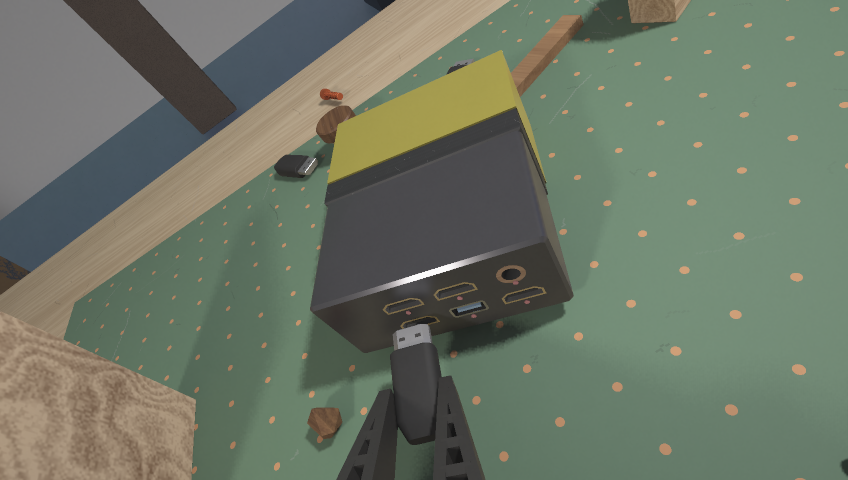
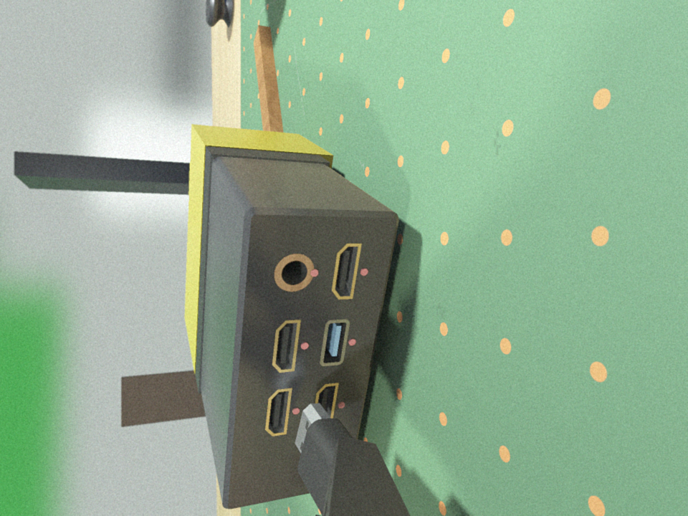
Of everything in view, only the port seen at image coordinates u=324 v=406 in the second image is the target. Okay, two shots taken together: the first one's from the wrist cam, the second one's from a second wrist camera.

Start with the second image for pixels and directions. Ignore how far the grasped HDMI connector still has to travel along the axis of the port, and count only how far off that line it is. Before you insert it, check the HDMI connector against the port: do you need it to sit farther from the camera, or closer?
Farther
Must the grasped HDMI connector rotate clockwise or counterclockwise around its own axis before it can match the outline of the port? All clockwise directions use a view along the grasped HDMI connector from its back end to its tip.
Counterclockwise
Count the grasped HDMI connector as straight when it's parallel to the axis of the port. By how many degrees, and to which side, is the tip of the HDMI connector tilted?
7° to the left
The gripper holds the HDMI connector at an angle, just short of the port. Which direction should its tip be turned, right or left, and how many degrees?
Right, 7 degrees
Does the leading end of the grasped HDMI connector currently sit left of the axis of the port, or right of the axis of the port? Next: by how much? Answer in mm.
6.9 mm left
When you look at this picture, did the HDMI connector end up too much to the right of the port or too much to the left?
left
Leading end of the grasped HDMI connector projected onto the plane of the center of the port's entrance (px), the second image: (298, 408)
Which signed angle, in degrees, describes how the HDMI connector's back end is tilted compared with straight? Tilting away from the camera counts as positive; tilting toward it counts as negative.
-3°
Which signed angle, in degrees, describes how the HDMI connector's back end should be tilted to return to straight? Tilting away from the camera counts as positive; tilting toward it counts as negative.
+3°
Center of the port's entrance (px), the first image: (418, 322)
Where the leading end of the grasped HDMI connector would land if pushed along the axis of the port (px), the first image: (410, 312)
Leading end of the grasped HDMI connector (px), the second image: (306, 426)
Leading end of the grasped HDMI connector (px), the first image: (410, 329)
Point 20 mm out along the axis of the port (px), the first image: (419, 370)
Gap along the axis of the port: 7.3 mm
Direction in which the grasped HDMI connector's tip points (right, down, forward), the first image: [-0.14, -0.76, 0.64]
